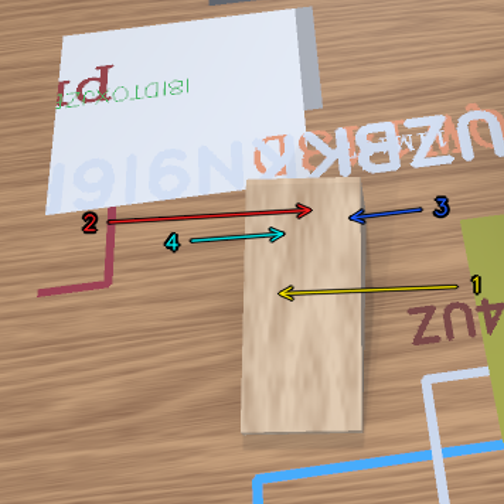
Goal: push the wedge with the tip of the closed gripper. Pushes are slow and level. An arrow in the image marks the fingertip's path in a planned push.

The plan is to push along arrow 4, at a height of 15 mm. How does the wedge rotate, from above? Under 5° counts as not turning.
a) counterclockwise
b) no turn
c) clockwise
c

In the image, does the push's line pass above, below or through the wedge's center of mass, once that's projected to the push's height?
Above it

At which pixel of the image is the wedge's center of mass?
(306, 279)

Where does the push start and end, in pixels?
From (191, 240) to (282, 233)
